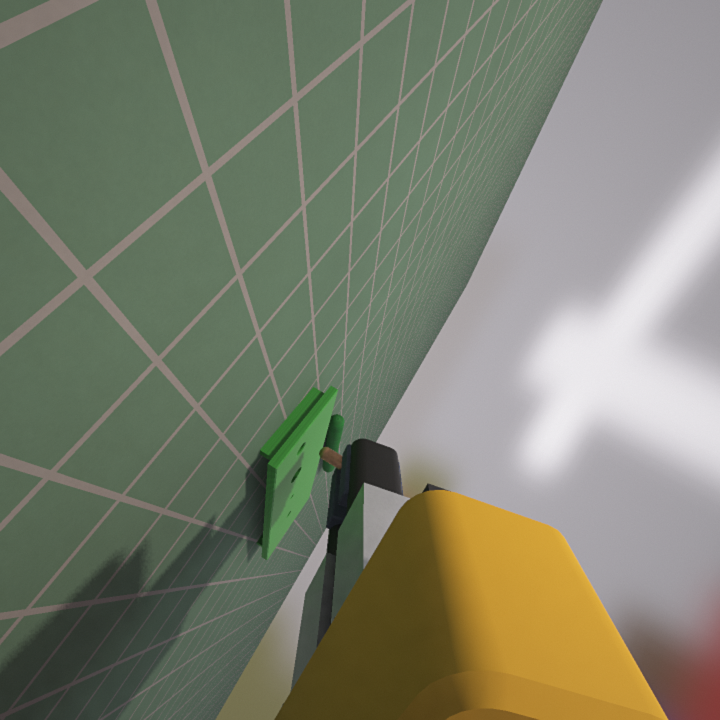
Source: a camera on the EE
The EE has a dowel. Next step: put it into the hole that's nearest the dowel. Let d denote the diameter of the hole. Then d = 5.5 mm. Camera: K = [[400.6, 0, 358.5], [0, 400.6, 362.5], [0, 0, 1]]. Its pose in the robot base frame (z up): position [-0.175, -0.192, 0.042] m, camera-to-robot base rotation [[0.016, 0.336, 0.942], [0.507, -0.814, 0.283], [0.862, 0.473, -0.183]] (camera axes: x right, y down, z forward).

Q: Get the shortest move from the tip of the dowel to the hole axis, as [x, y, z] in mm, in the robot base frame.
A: [-2.3, -3.5, 0.0]
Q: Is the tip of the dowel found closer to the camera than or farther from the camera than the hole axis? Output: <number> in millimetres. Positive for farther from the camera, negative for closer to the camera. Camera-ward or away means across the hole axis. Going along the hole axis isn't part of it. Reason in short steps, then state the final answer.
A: Tip at (320, 450), hole at (301, 449)
Gap along the axis ≈ 6.2 mm
Pushed straight in, it lands at (306, 442)
Its miss has a component of 1.2 px farther from the camera
Scale that way ≈ 0.5 px/mm
Offset = 1.2 / 0.5 = 2.4 mm
Answer: 2.4
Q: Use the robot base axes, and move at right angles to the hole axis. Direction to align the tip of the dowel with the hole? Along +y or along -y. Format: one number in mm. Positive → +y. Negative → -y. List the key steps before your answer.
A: Move down in the image ≈ 3.4 mm, along [0.04, -1.00, 0.00]
Move farther from the camera ≈ -2.4 mm, along [1.00, 0.04, 0.00]
y: 3.4 × -1.0 + -2.4 × 0.04 = -3.5 mm
Answer: -3.5
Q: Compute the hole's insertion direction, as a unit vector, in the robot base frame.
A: [0.00, 0.00, -1.00]
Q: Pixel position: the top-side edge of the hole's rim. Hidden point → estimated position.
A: (305, 442)
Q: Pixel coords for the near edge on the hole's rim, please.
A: (299, 448)
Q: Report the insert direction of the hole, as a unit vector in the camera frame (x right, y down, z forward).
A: [-0.86, -0.47, 0.18]
